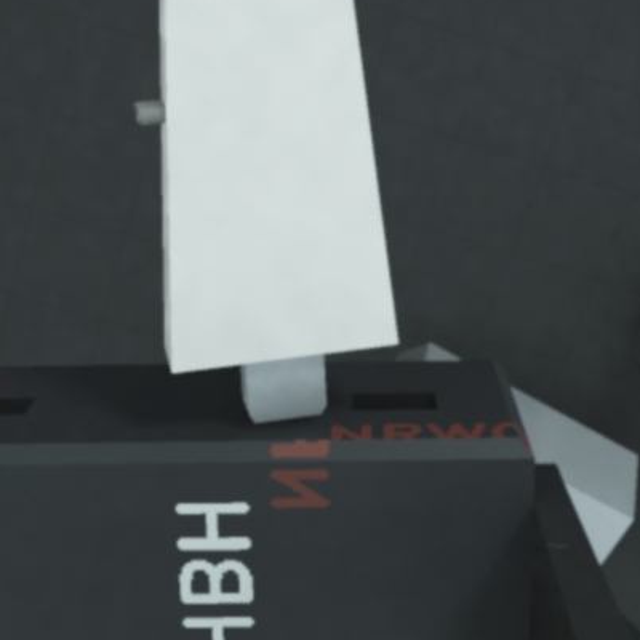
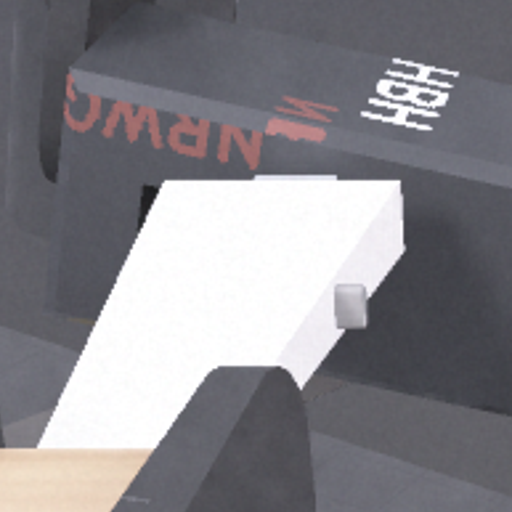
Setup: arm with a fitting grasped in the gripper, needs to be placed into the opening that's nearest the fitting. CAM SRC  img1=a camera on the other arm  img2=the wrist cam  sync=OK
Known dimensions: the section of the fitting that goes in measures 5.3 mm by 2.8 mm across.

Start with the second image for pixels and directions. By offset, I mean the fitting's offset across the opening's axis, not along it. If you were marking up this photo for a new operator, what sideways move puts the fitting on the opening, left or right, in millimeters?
Left, 8.3 mm

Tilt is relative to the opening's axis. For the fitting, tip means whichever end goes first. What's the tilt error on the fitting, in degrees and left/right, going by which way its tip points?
3° left

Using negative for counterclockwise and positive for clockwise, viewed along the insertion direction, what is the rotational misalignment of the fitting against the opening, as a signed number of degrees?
-13°

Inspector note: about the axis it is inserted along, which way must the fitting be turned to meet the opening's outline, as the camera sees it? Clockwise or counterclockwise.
clockwise

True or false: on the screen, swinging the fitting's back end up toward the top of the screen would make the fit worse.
True

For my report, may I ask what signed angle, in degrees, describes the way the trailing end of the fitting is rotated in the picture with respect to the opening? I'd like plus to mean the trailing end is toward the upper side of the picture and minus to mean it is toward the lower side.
+4°

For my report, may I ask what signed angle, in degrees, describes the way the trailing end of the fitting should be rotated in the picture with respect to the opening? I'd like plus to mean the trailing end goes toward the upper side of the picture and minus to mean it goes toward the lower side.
-4°

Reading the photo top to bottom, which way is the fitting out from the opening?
Toward the top
